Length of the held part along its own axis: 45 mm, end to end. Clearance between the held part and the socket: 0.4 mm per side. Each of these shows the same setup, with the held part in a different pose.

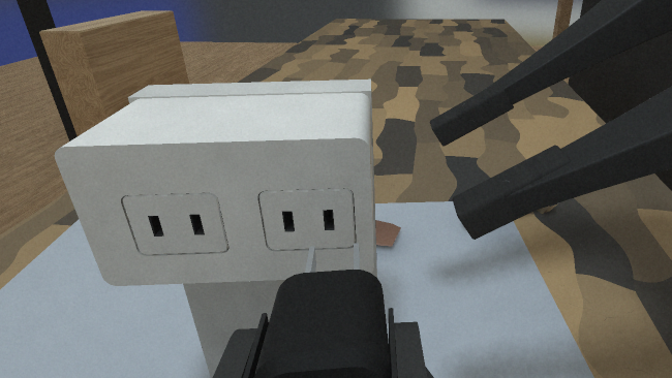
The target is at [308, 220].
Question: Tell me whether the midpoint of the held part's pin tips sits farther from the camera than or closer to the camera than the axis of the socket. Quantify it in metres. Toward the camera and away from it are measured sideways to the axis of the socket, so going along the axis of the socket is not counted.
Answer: 0.001 m farther

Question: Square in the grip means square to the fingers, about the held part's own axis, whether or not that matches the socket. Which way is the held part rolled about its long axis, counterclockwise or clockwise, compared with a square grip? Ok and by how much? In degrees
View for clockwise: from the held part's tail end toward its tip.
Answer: 0 deg

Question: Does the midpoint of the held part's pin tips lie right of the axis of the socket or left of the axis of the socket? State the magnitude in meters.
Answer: 0.010 m right

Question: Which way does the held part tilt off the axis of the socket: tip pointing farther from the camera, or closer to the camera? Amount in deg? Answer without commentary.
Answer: 8 deg farther

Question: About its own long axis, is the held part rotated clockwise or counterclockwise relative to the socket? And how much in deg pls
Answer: 0 deg

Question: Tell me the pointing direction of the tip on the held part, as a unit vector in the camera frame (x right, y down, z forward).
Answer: [-0.08, -0.26, 0.96]

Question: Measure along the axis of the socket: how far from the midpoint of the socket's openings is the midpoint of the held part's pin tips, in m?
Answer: 0.011 m

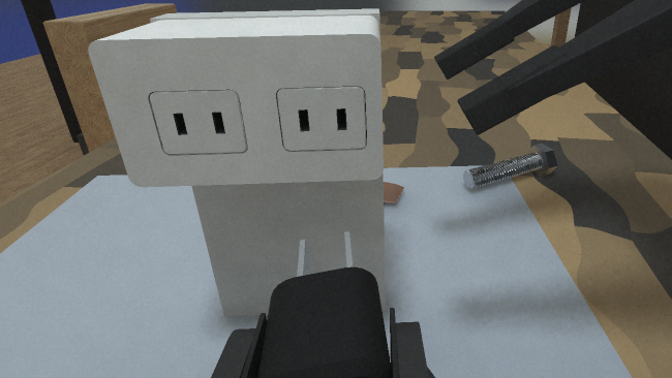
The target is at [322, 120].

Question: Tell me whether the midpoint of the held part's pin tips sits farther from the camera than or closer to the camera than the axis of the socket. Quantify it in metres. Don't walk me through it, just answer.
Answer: 0.024 m farther

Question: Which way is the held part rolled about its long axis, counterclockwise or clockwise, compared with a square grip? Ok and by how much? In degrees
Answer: 5 deg counterclockwise

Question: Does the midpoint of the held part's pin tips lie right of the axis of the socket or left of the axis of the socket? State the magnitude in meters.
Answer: 0.009 m right

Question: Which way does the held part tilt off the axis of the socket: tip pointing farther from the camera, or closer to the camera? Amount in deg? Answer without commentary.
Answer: 2 deg farther

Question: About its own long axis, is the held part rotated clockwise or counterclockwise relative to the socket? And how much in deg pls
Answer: 5 deg counterclockwise

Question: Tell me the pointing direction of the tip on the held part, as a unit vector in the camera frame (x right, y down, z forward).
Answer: [-0.14, -0.38, 0.91]

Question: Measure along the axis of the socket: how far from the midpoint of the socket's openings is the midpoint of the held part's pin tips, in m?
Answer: 0.031 m

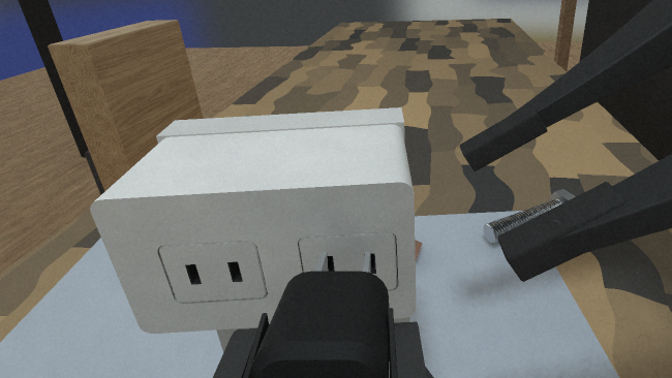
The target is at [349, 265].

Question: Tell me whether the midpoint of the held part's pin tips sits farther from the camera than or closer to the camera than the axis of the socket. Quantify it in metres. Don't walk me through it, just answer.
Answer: 0.004 m closer

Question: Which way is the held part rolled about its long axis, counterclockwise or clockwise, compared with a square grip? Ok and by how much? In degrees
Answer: 0 deg

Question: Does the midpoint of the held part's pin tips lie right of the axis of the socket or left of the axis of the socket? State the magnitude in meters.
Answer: 0.001 m left

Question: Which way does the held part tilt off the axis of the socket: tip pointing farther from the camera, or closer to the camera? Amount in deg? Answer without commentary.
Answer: 12 deg farther

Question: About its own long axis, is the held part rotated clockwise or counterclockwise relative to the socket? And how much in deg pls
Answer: 2 deg clockwise

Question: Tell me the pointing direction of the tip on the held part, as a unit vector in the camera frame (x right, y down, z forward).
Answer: [0.02, -0.18, 0.98]

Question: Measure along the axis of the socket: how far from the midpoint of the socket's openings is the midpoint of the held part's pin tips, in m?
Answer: 0.002 m

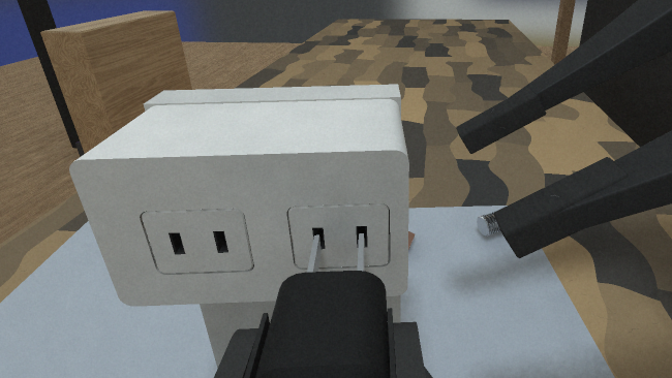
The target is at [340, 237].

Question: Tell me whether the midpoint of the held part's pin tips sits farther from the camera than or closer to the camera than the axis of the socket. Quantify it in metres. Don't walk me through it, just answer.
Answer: 0.000 m

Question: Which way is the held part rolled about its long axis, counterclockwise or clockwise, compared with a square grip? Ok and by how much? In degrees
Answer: 0 deg

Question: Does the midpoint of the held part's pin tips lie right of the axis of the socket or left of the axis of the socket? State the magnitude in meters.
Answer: 0.000 m

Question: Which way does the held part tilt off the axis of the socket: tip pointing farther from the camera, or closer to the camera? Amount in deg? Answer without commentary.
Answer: 0 deg

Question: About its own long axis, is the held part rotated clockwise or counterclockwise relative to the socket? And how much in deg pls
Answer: 0 deg

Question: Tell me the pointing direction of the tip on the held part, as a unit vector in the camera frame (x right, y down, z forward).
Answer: [-0.03, -0.39, 0.92]

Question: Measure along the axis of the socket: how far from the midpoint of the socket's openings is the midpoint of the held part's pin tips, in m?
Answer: 0.002 m

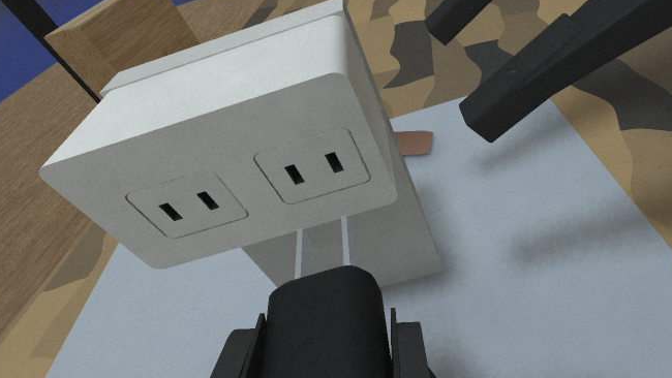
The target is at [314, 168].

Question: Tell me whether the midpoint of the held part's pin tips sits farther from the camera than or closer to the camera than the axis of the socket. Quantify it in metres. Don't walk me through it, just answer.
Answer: 0.009 m farther

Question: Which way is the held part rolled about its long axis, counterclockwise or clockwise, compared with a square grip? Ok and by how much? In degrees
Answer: 14 deg counterclockwise

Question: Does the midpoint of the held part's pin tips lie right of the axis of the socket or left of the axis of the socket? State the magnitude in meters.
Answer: 0.004 m right

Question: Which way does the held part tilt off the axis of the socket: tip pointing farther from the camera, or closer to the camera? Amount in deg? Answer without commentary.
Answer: 1 deg farther

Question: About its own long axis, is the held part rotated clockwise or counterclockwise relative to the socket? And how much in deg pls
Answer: 2 deg clockwise

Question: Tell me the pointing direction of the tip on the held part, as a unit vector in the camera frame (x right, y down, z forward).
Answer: [-0.14, -0.57, 0.81]

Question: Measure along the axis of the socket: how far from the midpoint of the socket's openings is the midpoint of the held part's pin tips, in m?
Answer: 0.015 m

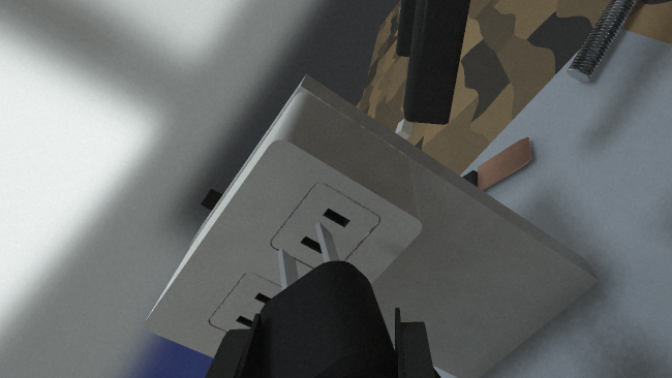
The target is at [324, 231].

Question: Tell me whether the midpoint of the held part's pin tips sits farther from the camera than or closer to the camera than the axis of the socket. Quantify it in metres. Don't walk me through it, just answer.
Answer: 0.002 m closer

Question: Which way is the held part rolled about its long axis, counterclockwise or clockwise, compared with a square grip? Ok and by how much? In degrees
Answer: 29 deg counterclockwise

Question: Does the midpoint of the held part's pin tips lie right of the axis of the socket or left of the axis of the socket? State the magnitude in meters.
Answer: 0.005 m left

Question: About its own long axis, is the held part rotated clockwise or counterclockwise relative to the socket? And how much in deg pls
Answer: 23 deg clockwise

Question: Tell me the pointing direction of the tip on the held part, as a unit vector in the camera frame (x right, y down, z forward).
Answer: [-0.32, -0.42, 0.85]

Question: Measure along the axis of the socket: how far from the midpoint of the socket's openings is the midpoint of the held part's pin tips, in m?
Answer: 0.007 m

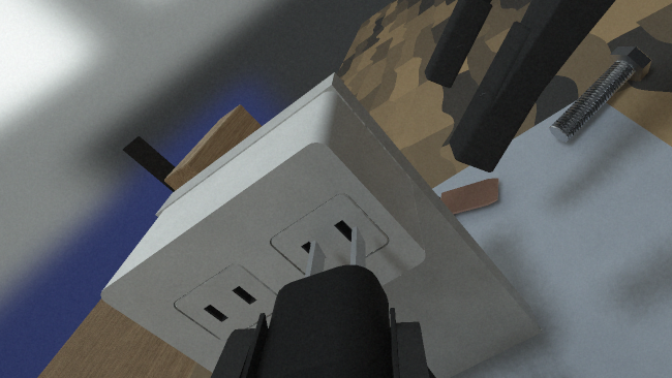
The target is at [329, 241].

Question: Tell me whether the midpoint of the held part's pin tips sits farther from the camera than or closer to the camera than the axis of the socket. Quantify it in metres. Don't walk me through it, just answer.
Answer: 0.003 m closer

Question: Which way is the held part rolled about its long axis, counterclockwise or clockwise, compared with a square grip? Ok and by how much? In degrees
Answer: 20 deg counterclockwise

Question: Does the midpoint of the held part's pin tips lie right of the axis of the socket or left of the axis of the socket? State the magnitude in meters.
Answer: 0.002 m right

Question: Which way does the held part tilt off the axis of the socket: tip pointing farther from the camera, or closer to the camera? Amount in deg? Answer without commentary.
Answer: 0 deg

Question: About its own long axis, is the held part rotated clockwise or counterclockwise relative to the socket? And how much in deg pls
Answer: 15 deg clockwise

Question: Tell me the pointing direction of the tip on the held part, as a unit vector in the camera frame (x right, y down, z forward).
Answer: [-0.04, -0.40, 0.92]

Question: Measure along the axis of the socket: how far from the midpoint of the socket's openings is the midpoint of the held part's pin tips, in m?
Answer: 0.002 m

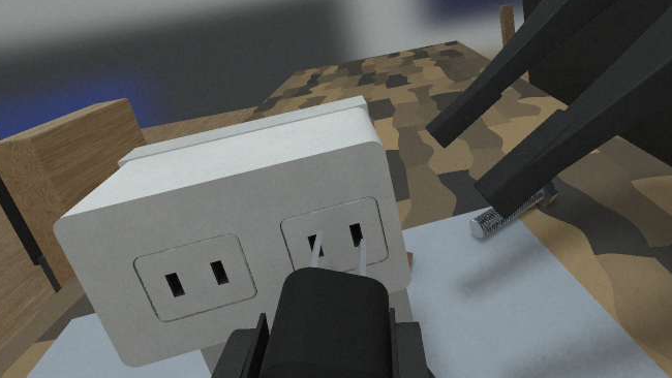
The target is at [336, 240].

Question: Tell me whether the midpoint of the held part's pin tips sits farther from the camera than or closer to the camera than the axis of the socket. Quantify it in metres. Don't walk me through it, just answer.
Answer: 0.002 m closer

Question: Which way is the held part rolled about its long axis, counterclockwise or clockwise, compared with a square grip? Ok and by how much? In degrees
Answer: 17 deg clockwise

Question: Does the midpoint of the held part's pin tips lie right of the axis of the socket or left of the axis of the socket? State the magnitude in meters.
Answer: 0.001 m right

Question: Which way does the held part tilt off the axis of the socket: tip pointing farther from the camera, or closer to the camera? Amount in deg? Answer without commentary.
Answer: 7 deg closer

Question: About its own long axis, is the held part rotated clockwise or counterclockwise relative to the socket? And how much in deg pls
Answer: 26 deg clockwise

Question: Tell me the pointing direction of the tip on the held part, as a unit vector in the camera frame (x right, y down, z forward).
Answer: [-0.03, -0.39, 0.92]

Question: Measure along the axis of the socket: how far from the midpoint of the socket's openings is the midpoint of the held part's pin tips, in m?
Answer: 0.004 m
